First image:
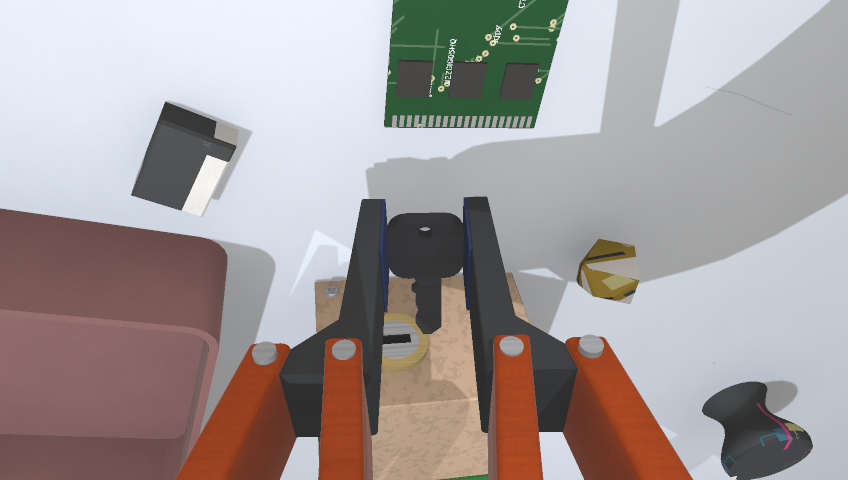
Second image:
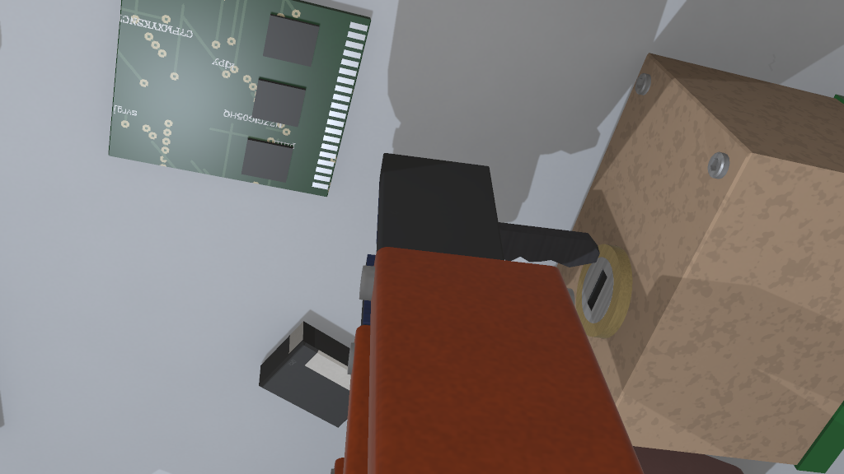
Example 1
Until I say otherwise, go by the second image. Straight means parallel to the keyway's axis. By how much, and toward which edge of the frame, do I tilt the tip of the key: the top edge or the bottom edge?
3° toward the bottom edge
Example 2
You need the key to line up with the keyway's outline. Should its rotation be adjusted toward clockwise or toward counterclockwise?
It should be adjusted toward counterclockwise.
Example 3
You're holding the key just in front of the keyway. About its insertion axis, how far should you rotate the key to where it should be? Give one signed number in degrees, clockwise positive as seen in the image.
-9°
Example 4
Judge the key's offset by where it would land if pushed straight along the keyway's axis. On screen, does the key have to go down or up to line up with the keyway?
Down
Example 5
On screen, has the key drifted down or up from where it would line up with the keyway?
Up
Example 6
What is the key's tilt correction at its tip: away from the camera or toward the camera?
The tip needs 7° away from the camera.
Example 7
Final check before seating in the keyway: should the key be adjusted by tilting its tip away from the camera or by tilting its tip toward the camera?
It should be adjusted by tilting its tip 7° away from the camera.
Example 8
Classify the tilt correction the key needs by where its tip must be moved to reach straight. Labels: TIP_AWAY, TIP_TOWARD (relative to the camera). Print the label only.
TIP_AWAY
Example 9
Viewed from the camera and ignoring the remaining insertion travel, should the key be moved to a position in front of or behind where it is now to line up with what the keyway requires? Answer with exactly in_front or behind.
behind
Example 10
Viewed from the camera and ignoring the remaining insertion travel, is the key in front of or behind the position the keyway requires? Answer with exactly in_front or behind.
in_front
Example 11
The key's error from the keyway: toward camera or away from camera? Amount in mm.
Toward camera, 5 mm.
